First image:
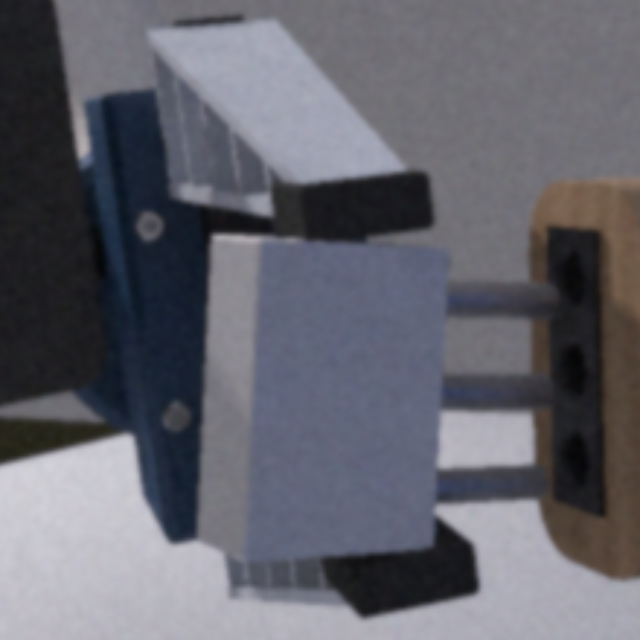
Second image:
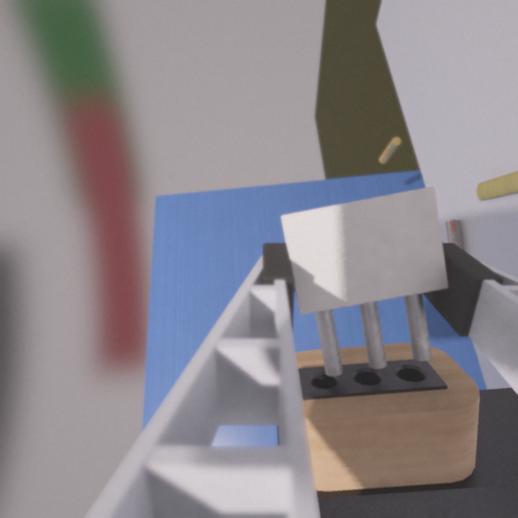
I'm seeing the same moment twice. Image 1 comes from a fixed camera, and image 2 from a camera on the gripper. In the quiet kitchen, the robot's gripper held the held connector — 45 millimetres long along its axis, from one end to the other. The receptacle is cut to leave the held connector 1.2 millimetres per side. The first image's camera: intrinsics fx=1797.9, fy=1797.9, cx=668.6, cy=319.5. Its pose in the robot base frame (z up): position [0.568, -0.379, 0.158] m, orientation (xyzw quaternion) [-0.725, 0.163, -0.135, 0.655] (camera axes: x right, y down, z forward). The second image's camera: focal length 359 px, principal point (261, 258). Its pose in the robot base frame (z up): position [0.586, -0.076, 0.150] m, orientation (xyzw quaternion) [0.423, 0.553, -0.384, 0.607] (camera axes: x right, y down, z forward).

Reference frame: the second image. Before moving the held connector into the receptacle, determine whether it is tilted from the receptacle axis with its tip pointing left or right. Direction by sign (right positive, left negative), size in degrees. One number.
8
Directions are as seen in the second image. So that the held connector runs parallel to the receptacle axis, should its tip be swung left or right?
left
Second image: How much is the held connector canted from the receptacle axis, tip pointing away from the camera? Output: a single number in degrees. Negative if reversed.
-7
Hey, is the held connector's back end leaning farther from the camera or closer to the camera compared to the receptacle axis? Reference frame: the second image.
farther
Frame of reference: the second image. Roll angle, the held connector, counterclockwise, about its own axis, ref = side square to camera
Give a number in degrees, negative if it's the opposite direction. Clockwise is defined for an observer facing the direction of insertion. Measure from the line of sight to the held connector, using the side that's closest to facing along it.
13
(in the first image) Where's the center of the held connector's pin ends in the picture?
(543, 391)
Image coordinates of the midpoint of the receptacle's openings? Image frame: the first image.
(572, 369)
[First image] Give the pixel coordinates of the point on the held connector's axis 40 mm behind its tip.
(264, 394)
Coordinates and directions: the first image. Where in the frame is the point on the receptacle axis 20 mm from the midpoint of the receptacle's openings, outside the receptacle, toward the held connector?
(432, 382)
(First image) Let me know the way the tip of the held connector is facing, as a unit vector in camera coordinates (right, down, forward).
[0.78, 0.02, 0.62]
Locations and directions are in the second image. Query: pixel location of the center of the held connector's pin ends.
(378, 364)
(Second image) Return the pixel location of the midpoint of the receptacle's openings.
(367, 376)
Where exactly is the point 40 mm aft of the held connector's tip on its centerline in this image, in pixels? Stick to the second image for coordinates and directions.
(354, 220)
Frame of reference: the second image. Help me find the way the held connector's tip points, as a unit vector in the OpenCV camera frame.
[0.19, 0.98, 0.10]
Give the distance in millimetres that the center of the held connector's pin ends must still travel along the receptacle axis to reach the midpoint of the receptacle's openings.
3.9 mm
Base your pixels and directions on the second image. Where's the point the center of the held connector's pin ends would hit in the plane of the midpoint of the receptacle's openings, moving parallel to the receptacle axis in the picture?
(378, 377)
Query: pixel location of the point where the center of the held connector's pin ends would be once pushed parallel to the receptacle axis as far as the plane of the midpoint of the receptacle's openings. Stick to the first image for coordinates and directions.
(569, 389)
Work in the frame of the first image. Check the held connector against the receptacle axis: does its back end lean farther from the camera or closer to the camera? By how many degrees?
closer, 9°
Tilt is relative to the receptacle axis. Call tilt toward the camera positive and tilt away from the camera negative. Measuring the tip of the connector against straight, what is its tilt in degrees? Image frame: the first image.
-9°
